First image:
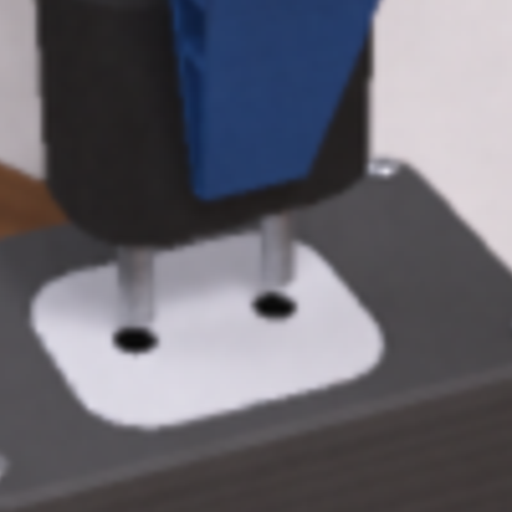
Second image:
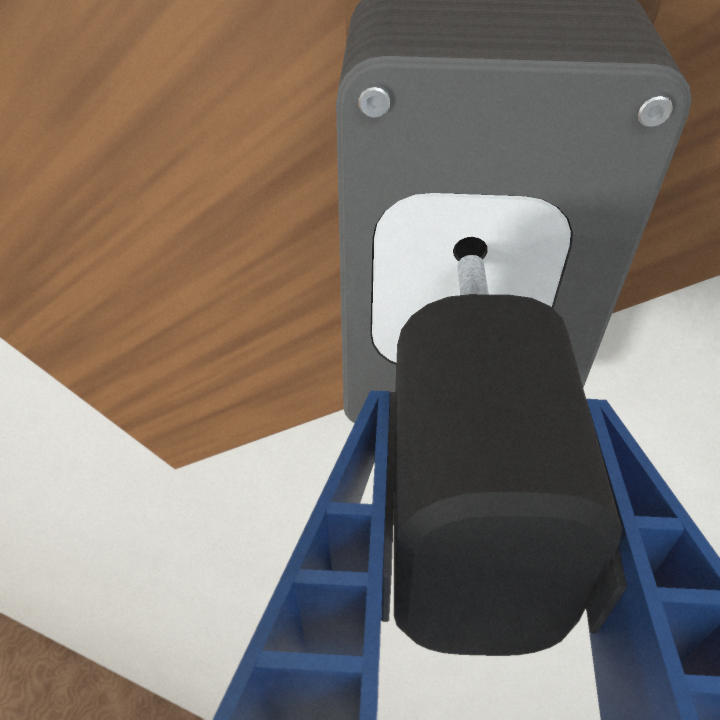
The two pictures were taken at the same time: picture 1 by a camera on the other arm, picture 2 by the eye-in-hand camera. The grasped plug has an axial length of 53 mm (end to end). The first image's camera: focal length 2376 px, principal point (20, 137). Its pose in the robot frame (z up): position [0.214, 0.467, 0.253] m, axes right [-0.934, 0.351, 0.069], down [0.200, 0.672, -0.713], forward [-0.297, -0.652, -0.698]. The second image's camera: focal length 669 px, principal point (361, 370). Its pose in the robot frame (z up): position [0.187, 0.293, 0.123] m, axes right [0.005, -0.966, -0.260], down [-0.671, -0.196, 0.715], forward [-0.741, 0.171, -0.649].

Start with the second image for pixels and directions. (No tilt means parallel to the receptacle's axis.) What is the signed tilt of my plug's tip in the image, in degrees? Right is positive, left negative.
-2°
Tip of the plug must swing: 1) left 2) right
2
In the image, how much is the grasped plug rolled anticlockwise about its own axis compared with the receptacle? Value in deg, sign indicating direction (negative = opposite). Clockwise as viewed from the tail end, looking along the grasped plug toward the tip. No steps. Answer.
1
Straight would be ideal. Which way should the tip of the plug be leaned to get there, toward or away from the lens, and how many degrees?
Toward the lens, 2°
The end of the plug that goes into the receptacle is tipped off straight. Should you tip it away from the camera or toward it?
toward
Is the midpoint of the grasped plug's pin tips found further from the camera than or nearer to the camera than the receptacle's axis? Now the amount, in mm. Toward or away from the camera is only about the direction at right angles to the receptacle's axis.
Further, 0.3 mm
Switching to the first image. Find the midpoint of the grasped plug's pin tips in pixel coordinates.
(208, 299)
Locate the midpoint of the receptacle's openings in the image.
(205, 323)
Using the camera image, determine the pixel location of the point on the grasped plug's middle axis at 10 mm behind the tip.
(207, 233)
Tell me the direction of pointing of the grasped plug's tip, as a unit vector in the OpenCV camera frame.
[0.05, 0.84, 0.54]
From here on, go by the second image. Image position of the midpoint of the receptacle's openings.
(463, 294)
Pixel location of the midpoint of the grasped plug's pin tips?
(464, 308)
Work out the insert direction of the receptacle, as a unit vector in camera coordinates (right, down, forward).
[0.06, -0.74, 0.67]
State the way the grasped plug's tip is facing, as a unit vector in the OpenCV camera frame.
[0.03, -0.71, 0.70]
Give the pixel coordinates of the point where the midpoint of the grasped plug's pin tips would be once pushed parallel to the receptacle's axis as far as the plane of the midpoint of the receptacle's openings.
(463, 295)
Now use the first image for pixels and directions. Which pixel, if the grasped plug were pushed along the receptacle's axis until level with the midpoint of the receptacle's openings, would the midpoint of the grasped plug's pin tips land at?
(207, 322)
